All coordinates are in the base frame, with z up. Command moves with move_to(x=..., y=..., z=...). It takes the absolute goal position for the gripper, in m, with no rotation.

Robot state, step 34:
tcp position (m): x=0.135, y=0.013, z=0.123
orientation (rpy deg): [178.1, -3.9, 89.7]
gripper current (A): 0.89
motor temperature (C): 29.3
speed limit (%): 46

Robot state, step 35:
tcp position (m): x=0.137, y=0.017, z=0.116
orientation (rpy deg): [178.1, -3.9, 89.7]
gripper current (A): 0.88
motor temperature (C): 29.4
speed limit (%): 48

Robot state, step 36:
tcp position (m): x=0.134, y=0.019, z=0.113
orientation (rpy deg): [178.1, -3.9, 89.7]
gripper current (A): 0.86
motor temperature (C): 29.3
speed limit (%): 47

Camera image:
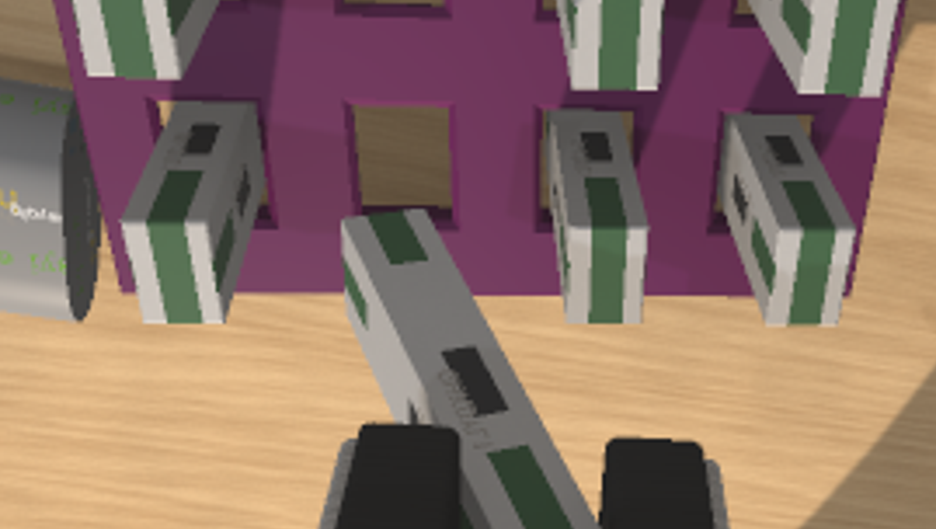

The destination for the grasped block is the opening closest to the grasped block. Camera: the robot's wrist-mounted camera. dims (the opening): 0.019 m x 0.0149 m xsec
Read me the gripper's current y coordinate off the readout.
0.019
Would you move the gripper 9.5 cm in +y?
move_to(x=0.134, y=0.114, z=0.113)
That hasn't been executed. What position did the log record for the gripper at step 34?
x=0.135, y=0.013, z=0.123
